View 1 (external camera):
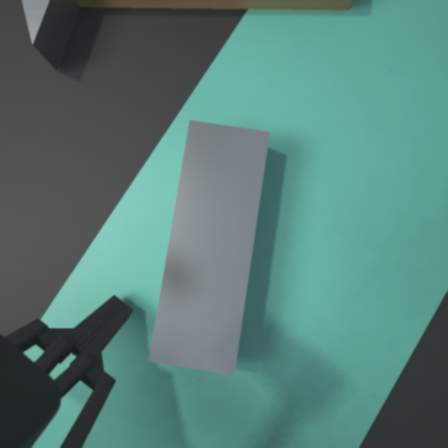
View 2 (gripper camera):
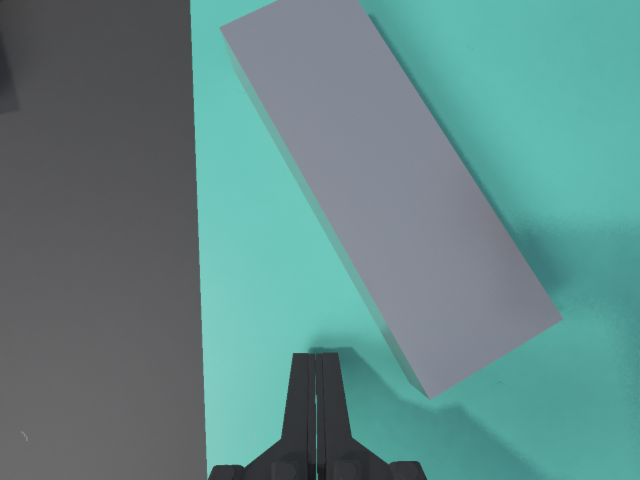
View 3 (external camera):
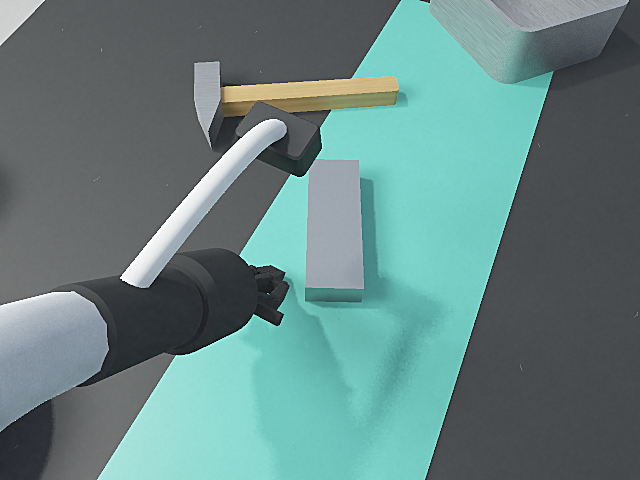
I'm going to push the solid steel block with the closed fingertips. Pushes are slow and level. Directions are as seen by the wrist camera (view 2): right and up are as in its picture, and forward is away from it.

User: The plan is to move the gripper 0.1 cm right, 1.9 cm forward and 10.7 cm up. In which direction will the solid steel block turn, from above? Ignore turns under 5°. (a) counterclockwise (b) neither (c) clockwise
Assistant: c
